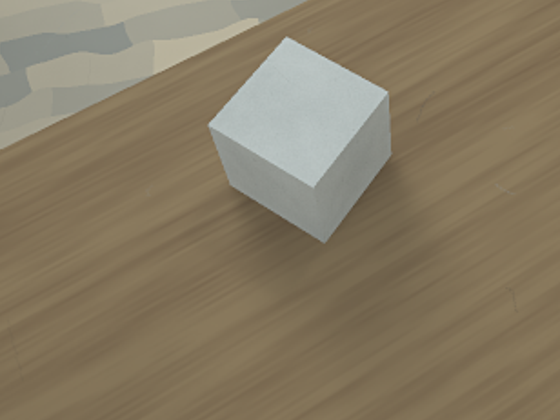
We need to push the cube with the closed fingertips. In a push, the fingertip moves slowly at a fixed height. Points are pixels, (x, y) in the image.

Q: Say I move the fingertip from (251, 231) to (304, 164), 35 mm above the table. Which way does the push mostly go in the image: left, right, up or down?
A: up

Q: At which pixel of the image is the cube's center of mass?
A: (305, 140)

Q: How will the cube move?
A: It slides, and turns counterclockwise by about 25° (seen from above).
